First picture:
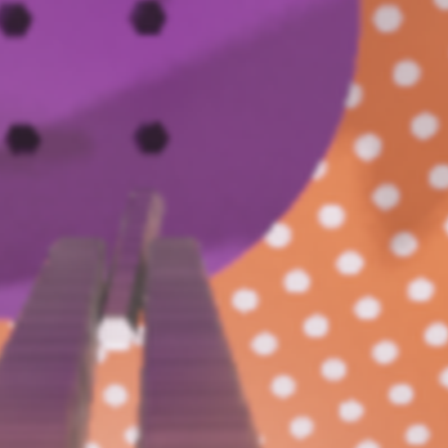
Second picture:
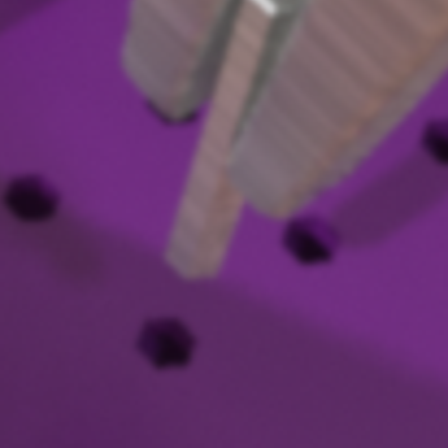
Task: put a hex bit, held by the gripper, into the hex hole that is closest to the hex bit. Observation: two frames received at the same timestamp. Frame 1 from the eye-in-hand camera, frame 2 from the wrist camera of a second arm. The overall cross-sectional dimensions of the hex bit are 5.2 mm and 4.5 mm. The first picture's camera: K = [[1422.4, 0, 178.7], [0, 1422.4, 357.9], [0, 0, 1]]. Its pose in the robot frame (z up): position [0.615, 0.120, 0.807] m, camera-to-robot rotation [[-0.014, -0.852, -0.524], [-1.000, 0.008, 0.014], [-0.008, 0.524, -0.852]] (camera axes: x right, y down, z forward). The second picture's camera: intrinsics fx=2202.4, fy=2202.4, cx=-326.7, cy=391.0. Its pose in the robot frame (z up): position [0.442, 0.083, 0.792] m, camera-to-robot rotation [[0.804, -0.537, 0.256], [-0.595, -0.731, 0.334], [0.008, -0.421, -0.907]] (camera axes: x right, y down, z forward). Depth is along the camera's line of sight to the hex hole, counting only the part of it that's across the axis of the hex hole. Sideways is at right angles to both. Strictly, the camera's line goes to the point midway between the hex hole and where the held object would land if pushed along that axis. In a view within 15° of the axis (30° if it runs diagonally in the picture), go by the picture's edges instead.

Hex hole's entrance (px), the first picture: (150, 138)
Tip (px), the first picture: (145, 201)
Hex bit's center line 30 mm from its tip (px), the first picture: (120, 308)
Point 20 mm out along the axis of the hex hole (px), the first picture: (147, 195)
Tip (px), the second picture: (194, 256)
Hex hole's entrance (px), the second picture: (166, 343)
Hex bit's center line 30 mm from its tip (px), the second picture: (266, 37)
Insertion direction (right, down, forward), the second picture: [-0.01, 0.42, 0.91]
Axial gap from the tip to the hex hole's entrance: 18 mm
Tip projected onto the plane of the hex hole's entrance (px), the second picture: (150, 350)
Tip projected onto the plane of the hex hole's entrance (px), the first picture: (149, 149)
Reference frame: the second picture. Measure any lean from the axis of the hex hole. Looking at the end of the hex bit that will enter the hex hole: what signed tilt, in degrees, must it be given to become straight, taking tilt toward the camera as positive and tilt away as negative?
-1.9°
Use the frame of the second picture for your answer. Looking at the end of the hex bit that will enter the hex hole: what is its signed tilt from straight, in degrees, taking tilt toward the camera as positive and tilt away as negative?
1.9°
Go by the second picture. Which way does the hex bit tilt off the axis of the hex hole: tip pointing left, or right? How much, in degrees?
Right, 3.7°
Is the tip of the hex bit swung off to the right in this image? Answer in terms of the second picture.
Yes.
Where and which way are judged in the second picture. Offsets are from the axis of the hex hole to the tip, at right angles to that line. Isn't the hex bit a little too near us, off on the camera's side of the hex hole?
Yes
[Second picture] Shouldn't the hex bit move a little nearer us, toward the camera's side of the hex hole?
No
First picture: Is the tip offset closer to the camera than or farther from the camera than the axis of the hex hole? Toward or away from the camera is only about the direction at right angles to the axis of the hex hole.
Farther
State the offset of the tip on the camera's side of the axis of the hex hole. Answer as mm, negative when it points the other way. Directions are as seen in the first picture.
-2
